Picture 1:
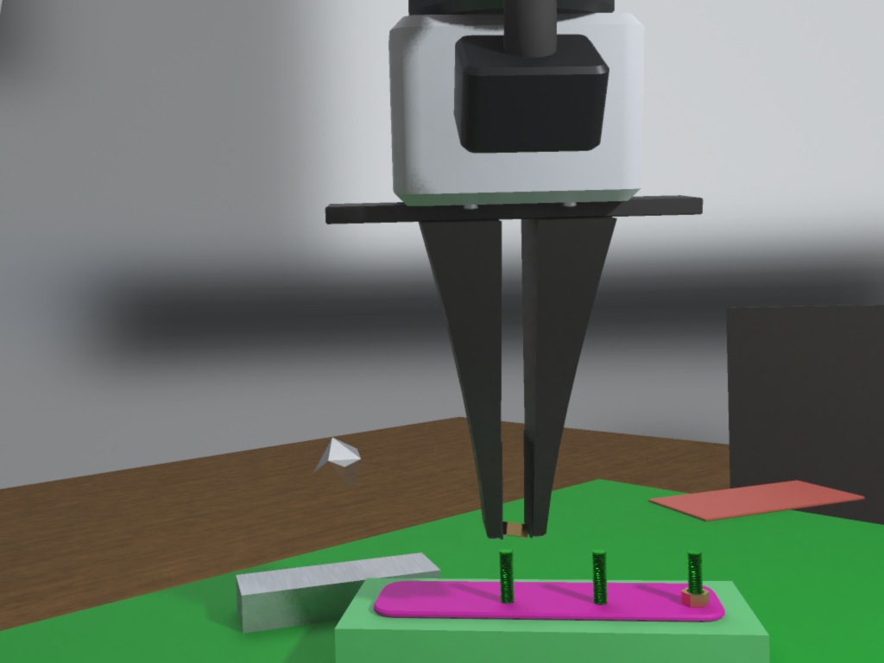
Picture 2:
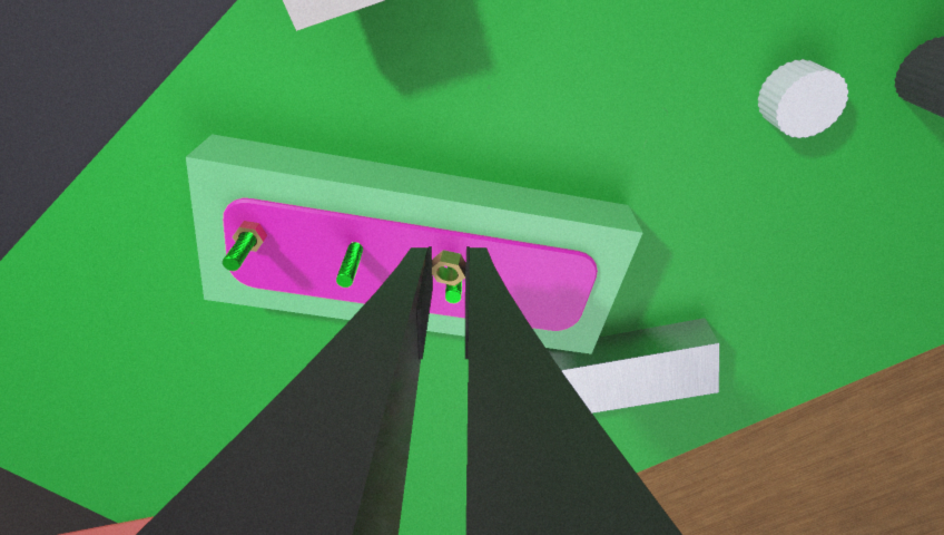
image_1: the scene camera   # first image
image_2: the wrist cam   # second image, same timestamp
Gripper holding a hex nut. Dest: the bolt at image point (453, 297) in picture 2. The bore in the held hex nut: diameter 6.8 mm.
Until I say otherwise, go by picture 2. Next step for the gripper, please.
Swing the hex nut's tail end 8° right and 14° to the near side, pivoting on its leading end. Shift the hex nut 1.6 mm right and 23.3 mm to the far side. Then slide it straight on.
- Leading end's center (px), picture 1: (513,536)
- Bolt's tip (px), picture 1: (506,550)
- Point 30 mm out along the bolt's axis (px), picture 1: (504,478)
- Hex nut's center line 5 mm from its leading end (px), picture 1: (514,523)
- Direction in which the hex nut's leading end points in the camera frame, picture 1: [-0.12, 0.97, -0.22]
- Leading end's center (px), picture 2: (450,261)
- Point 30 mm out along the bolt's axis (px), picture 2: (450,357)
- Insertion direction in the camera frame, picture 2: [0.00, -0.56, 0.83]
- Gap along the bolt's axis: 12.4 mm
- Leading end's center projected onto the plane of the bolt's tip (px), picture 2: (452,240)
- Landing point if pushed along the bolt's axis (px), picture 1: (514,567)
